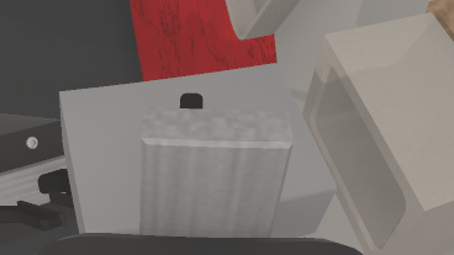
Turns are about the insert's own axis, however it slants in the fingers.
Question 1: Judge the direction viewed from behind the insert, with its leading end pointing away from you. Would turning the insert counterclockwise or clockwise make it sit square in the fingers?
counterclockwise
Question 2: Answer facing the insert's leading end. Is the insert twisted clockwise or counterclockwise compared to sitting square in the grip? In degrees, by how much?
counterclockwise, 8°
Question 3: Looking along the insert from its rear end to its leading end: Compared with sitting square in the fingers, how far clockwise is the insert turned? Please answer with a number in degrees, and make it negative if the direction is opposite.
8
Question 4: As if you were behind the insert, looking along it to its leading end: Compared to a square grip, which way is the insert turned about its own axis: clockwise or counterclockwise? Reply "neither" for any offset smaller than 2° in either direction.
clockwise
